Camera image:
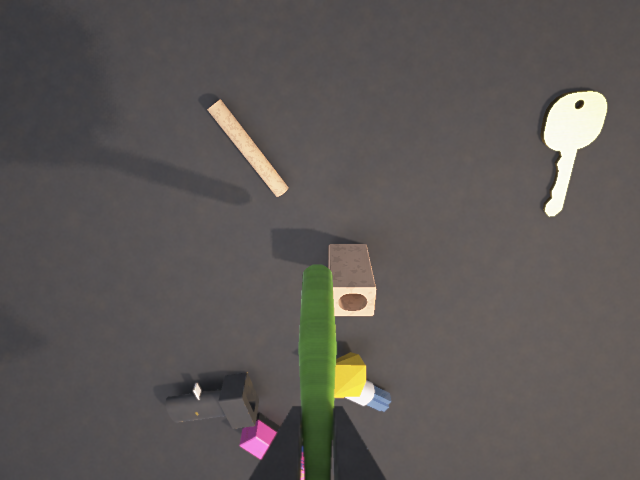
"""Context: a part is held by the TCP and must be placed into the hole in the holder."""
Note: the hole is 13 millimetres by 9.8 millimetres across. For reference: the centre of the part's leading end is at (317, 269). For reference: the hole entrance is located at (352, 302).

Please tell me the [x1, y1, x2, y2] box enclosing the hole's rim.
[338, 293, 367, 310]
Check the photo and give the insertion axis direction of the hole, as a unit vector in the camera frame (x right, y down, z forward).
[0.00, -0.50, 0.86]
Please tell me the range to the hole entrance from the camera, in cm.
17.2 cm
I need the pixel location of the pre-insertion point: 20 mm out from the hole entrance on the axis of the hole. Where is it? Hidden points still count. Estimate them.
(356, 334)
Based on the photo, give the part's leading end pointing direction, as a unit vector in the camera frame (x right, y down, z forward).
[0.00, -0.50, 0.86]
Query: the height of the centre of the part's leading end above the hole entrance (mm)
6.2 mm
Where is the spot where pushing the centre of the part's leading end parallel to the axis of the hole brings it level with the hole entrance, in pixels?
(317, 261)
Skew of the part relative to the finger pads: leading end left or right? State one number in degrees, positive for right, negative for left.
0
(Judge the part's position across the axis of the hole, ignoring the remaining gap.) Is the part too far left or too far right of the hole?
left
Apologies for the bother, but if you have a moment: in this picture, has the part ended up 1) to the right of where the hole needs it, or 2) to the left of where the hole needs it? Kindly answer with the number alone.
2
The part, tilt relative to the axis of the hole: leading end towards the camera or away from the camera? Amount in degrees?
0 degrees
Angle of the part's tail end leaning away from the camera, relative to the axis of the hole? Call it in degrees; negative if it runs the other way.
0
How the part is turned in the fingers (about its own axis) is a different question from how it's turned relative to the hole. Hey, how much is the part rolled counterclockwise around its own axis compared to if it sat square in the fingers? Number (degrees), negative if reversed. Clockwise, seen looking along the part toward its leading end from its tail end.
0
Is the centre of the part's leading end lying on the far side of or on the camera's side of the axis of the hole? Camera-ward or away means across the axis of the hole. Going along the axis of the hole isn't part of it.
camera's side
